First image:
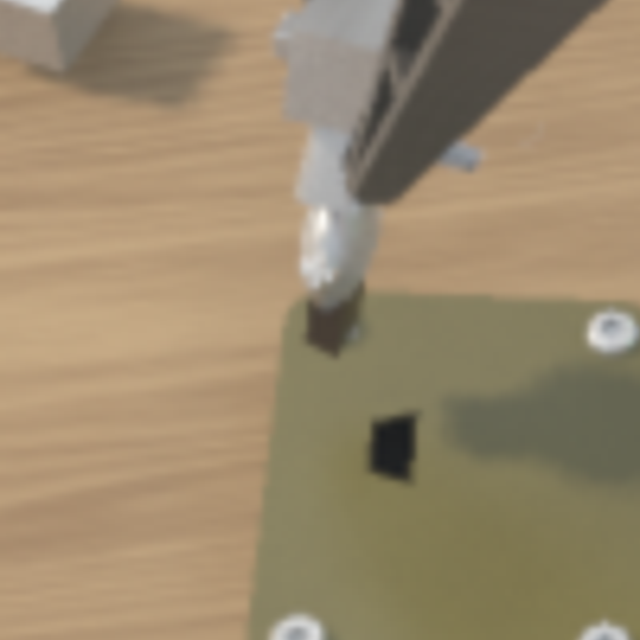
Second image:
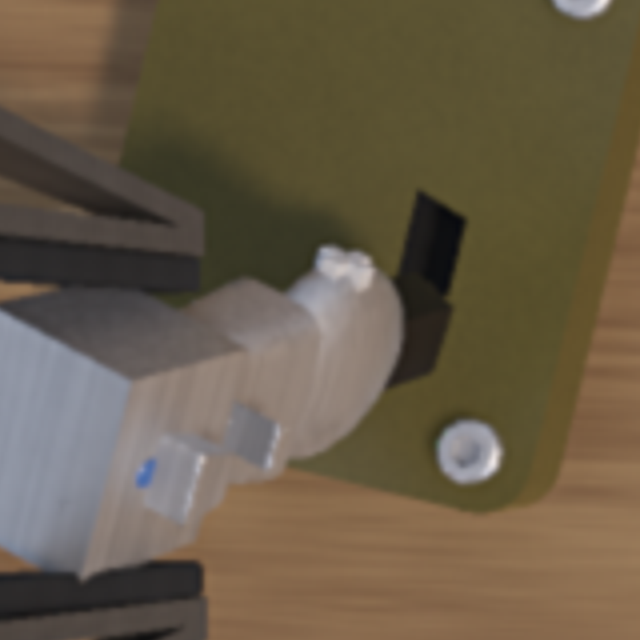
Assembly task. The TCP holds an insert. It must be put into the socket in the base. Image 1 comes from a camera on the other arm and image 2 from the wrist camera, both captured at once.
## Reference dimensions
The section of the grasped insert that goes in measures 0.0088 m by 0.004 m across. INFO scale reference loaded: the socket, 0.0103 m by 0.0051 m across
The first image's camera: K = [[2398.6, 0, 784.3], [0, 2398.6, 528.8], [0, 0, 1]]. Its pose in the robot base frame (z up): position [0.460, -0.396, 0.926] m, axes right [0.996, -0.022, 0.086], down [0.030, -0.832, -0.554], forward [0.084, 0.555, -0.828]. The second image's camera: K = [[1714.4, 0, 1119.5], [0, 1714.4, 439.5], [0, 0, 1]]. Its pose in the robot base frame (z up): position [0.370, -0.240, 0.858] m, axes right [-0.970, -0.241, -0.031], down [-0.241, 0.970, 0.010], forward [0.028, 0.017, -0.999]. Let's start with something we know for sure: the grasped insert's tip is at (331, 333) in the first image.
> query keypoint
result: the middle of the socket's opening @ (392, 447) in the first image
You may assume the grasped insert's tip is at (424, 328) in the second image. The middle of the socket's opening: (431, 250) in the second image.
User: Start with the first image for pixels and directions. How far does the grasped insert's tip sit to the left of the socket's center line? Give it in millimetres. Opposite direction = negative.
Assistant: 5
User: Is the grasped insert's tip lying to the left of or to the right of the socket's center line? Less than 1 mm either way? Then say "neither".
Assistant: Left
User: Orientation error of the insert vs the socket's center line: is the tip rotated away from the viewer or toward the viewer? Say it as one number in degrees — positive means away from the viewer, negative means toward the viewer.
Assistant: -15
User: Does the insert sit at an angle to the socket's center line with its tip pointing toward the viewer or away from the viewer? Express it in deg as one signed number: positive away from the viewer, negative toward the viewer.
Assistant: -15
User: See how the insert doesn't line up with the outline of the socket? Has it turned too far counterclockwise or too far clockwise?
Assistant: clockwise
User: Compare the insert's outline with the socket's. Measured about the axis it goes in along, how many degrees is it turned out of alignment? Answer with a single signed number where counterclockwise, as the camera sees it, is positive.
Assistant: -12 degrees
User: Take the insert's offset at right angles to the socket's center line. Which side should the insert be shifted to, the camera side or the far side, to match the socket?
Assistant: The camera side, 7 mm.
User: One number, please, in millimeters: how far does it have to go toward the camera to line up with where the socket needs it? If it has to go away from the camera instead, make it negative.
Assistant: +7 mm
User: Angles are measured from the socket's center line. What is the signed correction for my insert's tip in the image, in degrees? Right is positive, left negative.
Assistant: 10°
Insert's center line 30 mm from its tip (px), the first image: (356, 93)
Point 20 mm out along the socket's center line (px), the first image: (382, 335)
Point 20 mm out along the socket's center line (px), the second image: (320, 224)
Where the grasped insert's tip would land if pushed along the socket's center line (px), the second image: (482, 336)
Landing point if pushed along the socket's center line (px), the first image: (338, 399)
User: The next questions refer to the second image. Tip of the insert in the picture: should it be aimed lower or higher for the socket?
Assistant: lower
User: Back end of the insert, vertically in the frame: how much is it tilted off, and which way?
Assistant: 15°, down
